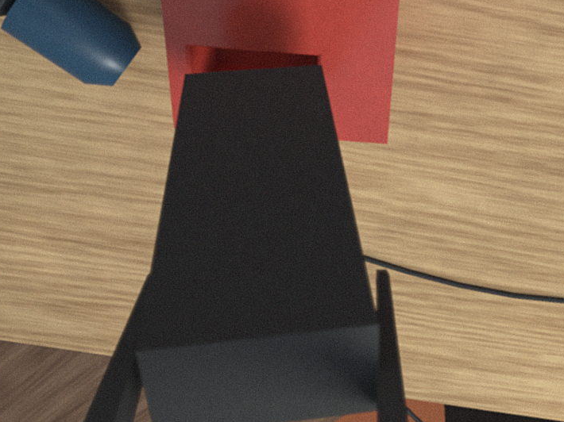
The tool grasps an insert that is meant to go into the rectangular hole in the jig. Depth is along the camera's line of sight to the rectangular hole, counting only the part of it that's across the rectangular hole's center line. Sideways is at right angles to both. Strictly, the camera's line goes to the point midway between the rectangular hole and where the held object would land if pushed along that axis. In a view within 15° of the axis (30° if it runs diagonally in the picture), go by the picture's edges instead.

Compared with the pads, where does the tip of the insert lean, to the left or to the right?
Left
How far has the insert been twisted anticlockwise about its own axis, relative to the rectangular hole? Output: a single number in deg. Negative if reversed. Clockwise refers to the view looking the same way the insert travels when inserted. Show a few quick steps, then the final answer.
Across its tip, its midline runs from [189, 106] to [323, 96]
Matched to the rectangular hole, that would run from [189, 102] to [323, 100]
So it's rolled about 3° anticlockwise
Answer: 3
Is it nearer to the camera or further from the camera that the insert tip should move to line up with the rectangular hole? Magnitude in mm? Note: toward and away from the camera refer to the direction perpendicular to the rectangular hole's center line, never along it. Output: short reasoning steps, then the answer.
Tip at [257, 101], rectangular hole at [254, 83]
Gap along the axis ≈ 16.6 mm
Pushed straight in, it lands at [268, 69]
Its miss has a component of 18.1 px nearer to the camera
Scale that way ≈ 3.32 px/mm
Offset = 18.1 / 3.32 = 5.5 mm
Answer: Further, 5.5 mm
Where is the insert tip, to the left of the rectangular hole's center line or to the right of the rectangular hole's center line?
Right
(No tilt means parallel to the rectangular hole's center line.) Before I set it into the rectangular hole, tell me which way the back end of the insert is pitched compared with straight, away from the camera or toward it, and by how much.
Toward the camera by 7°
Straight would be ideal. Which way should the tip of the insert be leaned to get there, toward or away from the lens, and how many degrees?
Toward the lens, 7°
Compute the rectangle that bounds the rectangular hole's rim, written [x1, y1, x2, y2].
[188, 47, 317, 118]
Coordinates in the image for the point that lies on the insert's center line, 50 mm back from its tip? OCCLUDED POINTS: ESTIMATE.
[260, 226]
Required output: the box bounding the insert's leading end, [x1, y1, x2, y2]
[184, 64, 324, 137]
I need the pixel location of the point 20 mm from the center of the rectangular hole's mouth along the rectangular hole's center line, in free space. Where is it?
[238, 123]
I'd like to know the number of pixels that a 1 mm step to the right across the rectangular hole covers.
3.9
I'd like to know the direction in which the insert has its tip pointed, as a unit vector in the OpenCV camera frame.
[-0.15, -0.48, 0.87]
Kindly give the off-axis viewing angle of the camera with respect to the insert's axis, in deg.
27 degrees
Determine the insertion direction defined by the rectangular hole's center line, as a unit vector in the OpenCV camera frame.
[0.05, -0.52, 0.85]
